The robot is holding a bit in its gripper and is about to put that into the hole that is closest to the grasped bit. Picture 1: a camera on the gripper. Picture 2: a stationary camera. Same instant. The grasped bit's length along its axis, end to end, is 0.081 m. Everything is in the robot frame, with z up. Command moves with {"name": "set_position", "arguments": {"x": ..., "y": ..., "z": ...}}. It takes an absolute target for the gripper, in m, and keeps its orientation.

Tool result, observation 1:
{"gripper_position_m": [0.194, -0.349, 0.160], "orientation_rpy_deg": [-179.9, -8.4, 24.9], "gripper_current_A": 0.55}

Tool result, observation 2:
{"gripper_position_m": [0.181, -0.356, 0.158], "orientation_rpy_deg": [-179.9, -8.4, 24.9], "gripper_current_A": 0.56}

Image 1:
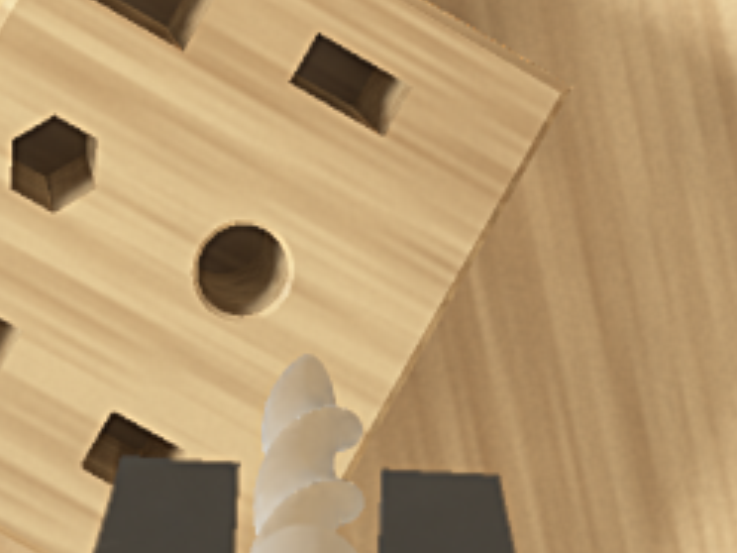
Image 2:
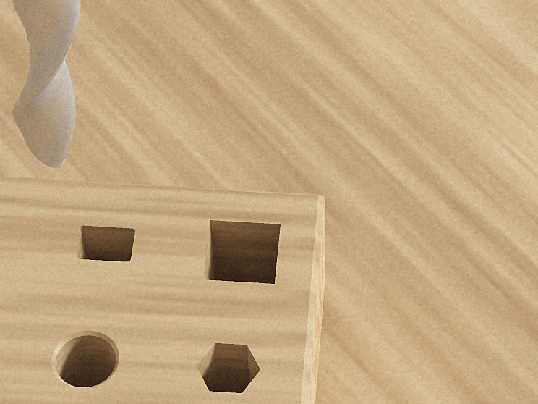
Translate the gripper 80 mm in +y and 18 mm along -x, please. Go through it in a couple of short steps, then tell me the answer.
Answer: Now at [0.181, -0.356, 0.158]
Move by [-0.018, 0.080, 0.000]
x: 0.181 - 0.018 = 0.163
y: -0.356 + 0.080 = -0.276
z: 0.158 + 0.000 = 0.158
=> {"name": "set_position", "arguments": {"x": 0.163, "y": -0.276, "z": 0.158}}

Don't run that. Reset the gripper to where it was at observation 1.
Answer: {"name": "set_position", "arguments": {"x": 0.194, "y": -0.349, "z": 0.160}}

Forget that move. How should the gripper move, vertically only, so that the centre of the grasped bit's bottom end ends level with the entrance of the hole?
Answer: {"name": "set_position", "arguments": {"x": 0.181, "y": -0.356, "z": 0.107}}
